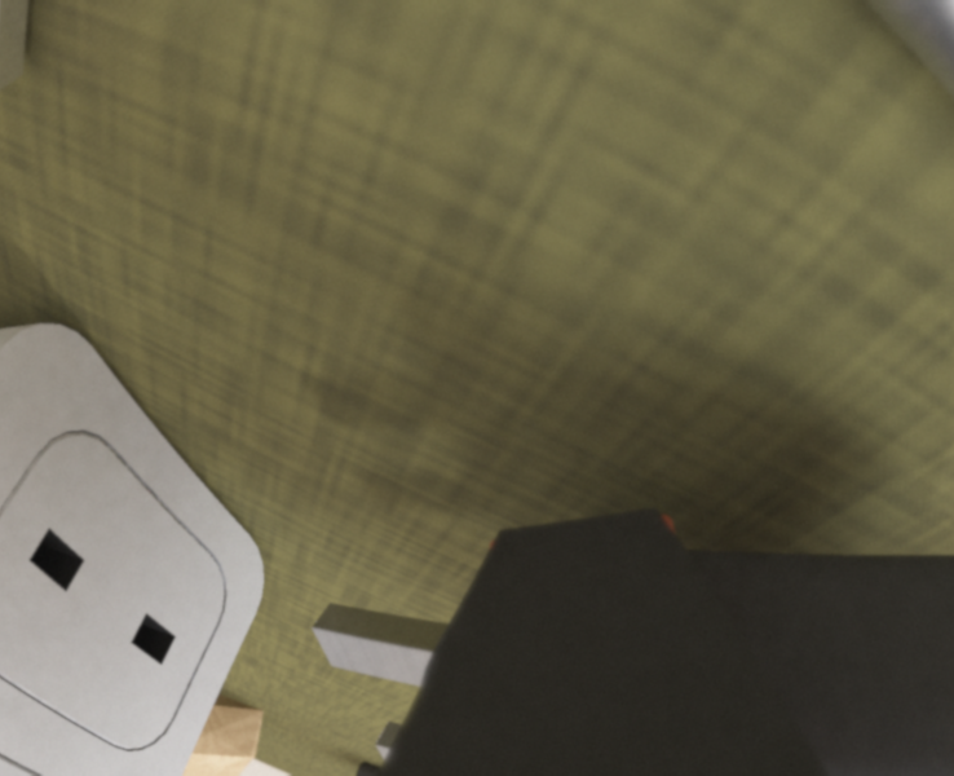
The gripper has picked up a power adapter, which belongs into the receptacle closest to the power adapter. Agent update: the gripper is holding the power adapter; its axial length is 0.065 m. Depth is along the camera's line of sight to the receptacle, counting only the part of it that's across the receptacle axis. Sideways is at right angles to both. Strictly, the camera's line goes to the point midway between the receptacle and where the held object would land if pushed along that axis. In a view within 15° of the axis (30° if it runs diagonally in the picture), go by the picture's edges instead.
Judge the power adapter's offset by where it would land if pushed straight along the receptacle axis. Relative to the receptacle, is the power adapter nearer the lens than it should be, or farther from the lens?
Farther
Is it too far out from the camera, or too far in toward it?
Too far out from the camera, 9.9 mm.
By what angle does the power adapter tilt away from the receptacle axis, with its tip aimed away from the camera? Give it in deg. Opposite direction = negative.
+1
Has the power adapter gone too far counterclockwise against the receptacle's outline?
No
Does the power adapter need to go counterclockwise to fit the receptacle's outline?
Yes
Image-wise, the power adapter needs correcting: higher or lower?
Higher
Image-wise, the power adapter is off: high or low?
Low
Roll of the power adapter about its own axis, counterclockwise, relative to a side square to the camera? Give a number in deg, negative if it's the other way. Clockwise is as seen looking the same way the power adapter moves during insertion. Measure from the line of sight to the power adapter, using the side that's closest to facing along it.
-32
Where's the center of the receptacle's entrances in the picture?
(107, 603)
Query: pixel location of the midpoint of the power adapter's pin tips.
(358, 695)
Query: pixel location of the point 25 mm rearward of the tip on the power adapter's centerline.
(555, 735)
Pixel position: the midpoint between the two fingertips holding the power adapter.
(611, 717)
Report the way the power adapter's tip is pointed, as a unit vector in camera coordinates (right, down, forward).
[-0.93, 0.00, 0.36]
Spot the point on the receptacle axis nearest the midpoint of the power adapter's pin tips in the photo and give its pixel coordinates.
(316, 669)
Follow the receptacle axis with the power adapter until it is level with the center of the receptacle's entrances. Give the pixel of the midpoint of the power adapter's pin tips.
(152, 631)
